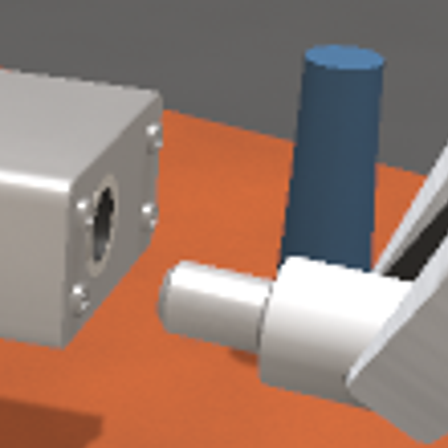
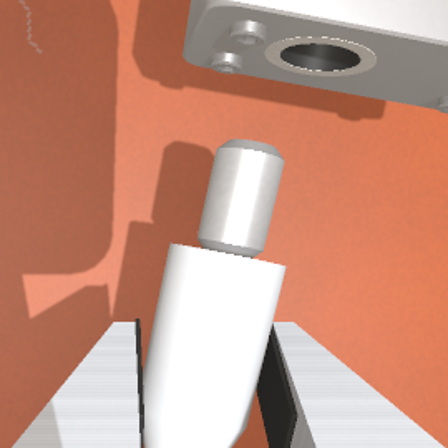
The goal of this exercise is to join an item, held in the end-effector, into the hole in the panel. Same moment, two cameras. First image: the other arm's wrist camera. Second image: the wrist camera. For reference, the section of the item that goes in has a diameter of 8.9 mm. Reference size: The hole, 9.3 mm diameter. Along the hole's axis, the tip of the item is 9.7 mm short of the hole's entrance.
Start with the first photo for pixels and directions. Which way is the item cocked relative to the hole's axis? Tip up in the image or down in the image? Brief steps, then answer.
Tip at (165, 294)
20 mm back along its center line: (327, 331)
If it were straight, that would be at (330, 321)
The difference has a component of 10.4 px down in the image
At about 8.52 px/mm, that's 10.4 / 8.52 = 1.2 mm
Its tail end leans asin(1.2 / 20) = 3° that way, so its tip points up in the image
Answer: Up
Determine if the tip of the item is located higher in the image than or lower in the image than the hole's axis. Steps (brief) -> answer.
Tip at (165, 294), hole at (102, 225)
Gap along the axis ≈ 9.7 mm
Pushed straight in, it lands at (88, 281)
Its miss has a component of 57.0 px down in the image
Scale that way ≈ 8.22 px/mm
Offset = 57.0 / 8.22 = 6.9 mm
Answer: Lower
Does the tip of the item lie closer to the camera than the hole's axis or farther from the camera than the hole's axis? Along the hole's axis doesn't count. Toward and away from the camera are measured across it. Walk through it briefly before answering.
The first photo: tip at (165, 294), hole at (102, 225)
The second photo: tip at (252, 145), hole at (319, 57)
Let g be the gap along the axis, d the offset away from the first photo's camera, and s the offset downward in the first photo
s ≈ 6.9 mm
In the first photo it looks 8.8 mm out along the axis: 0.97 g + 0.25 d = 8.8
In the second photo it looks -6.2 mm across the axis (right is positive): 0.78 d - 0.62 s = -6.2
Solving: g = 9.7 mm, d = -2.5 mm
Answer: Closer
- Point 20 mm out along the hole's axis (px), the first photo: (262, 251)
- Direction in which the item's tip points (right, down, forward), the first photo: [-0.92, -0.21, 0.34]
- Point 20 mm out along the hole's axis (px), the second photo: (286, 229)
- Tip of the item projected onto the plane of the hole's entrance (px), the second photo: (267, 64)
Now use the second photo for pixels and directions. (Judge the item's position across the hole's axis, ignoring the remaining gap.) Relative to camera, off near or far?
Far
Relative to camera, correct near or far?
Near
